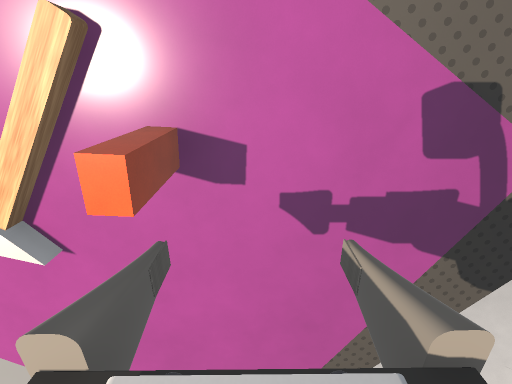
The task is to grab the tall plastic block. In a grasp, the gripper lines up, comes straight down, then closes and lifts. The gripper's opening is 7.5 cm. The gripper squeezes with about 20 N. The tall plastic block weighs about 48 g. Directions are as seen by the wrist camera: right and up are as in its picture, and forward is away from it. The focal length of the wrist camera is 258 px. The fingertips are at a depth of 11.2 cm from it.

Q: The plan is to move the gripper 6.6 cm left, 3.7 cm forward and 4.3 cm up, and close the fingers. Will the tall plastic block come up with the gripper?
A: Yes

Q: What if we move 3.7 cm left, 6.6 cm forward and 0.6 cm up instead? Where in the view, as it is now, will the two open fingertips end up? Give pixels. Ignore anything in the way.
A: [148, 221] and [256, 220]

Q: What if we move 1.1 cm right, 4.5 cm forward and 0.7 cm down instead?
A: [211, 246] and [334, 245]

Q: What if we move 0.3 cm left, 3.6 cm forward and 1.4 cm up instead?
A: [185, 213] and [315, 212]

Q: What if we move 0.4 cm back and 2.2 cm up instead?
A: [166, 203] and [344, 202]
